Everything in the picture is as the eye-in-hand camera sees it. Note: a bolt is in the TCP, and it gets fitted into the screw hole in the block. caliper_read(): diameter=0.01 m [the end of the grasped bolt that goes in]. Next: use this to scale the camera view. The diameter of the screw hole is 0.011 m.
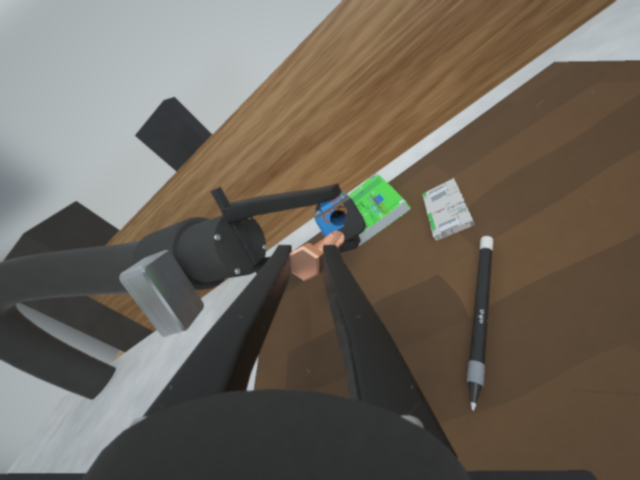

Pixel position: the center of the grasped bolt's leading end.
[337, 238]
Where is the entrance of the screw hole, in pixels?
[338, 218]
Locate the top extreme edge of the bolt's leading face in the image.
[337, 230]
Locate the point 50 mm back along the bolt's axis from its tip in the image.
[307, 261]
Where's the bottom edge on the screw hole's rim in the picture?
[337, 226]
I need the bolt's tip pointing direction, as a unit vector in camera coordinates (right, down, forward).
[0.36, -0.24, 0.90]
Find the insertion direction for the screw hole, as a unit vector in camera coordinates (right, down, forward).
[-0.01, -0.26, 0.97]
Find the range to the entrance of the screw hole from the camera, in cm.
17.9 cm
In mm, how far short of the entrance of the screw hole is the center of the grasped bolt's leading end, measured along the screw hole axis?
Unclear from nearly end-on: roughly 0 to 15 mm. A side view would help.
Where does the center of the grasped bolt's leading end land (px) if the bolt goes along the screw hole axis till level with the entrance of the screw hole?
[337, 237]
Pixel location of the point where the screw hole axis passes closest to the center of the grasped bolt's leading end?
[338, 218]
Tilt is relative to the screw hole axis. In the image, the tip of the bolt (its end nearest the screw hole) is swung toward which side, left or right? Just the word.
right
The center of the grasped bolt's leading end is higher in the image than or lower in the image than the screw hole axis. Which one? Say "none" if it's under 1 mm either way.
Lower
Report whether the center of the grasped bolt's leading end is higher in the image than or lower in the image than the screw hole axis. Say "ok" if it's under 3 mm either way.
Lower
